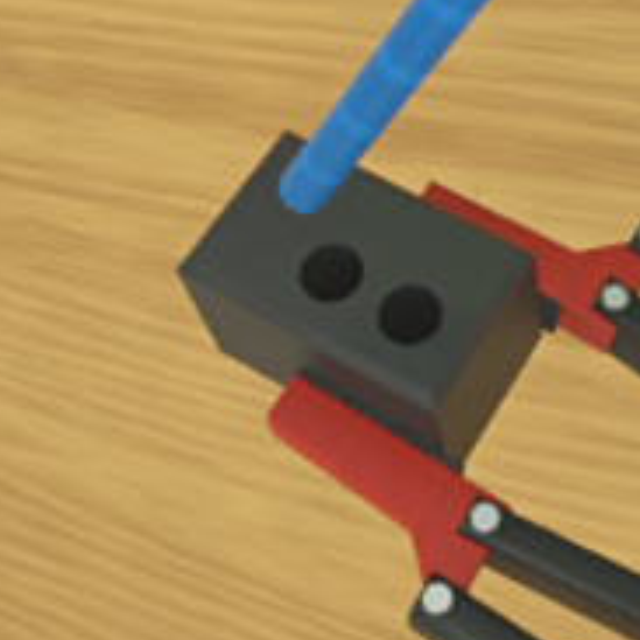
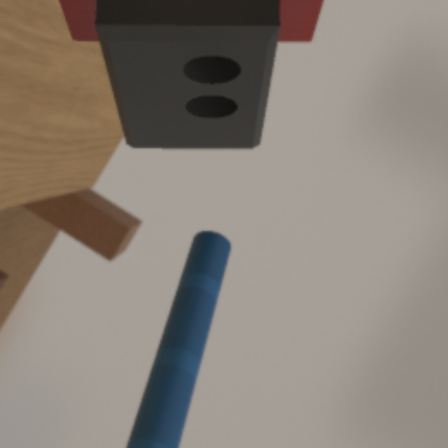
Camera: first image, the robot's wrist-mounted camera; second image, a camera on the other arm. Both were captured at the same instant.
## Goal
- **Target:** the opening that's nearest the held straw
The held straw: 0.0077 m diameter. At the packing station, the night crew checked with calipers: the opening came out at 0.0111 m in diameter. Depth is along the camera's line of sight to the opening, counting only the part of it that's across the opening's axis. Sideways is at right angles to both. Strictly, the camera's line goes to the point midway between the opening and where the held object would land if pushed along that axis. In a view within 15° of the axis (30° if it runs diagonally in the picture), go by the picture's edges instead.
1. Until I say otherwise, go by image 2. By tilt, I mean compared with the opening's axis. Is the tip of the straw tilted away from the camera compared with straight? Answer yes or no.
yes
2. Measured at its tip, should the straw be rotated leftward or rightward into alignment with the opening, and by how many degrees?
Leftward, 12.6°
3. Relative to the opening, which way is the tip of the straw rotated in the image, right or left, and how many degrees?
Right, 12.6 degrees
